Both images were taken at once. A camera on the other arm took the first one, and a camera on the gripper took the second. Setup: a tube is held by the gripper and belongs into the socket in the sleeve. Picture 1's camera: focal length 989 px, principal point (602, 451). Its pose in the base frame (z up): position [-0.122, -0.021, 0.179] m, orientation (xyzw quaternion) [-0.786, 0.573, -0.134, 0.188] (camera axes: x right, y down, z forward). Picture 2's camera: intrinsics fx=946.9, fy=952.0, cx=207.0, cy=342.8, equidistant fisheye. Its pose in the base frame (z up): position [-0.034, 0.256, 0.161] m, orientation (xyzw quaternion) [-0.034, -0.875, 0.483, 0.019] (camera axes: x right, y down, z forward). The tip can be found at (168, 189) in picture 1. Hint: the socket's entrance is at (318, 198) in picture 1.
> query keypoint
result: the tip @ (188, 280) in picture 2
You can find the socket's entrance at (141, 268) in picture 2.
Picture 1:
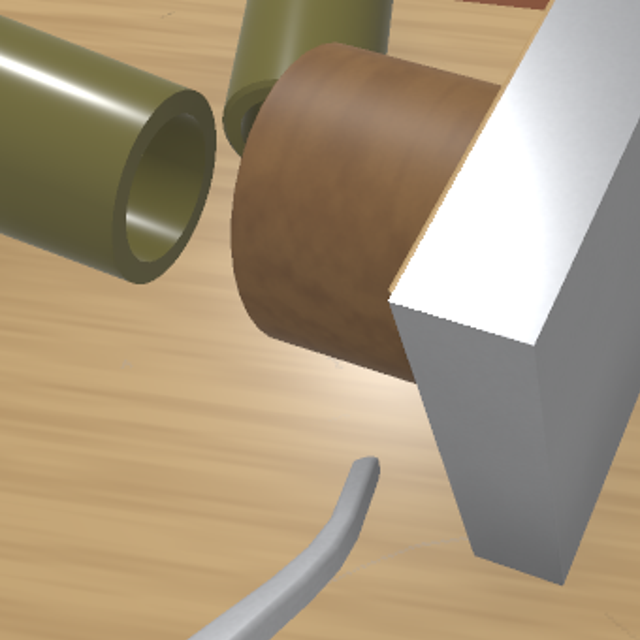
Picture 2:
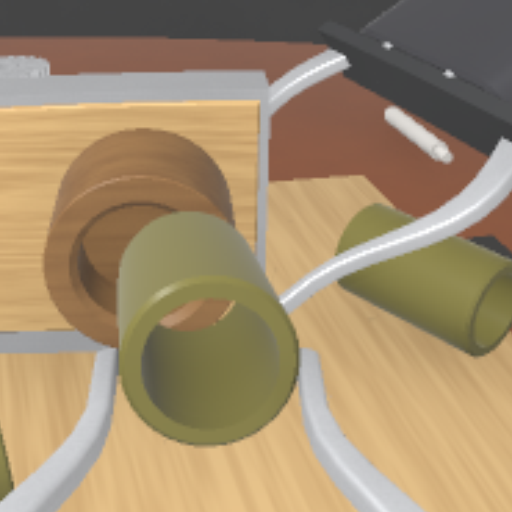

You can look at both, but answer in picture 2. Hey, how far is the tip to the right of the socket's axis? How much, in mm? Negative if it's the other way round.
10.6
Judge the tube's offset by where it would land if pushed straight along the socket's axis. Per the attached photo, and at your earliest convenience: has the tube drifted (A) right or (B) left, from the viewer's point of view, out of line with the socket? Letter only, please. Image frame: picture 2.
A
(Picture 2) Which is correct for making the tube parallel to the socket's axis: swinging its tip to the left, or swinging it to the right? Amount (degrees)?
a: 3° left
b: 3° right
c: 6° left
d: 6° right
b
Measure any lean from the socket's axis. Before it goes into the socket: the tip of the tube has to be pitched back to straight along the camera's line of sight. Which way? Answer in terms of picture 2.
Toward the lens
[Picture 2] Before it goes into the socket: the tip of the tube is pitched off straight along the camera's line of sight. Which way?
Away from the lens
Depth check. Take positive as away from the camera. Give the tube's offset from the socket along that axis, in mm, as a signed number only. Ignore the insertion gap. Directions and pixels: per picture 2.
-6.6
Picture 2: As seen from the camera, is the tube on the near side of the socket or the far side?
near
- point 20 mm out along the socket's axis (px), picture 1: (208, 165)
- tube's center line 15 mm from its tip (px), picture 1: (72, 153)
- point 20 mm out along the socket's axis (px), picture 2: (140, 311)
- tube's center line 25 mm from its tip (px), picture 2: (197, 315)
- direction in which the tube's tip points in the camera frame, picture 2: [-0.09, -0.33, 0.94]
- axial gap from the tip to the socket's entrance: 18.1 mm
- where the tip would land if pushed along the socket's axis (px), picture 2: (186, 243)
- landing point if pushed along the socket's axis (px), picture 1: (273, 221)
